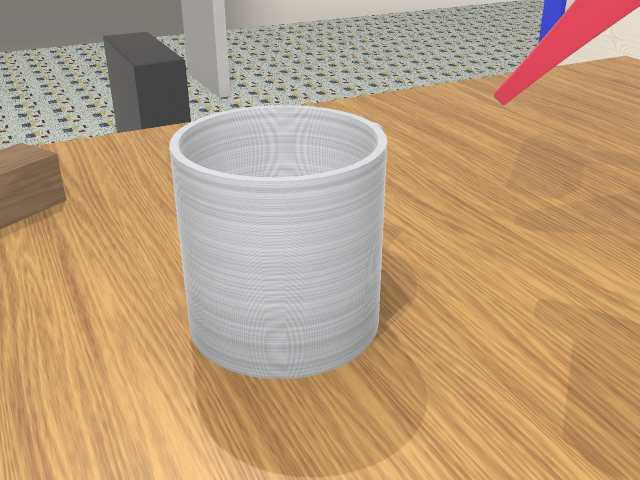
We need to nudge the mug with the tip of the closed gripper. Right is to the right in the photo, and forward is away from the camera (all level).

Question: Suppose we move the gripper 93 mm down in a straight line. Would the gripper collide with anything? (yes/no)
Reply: yes
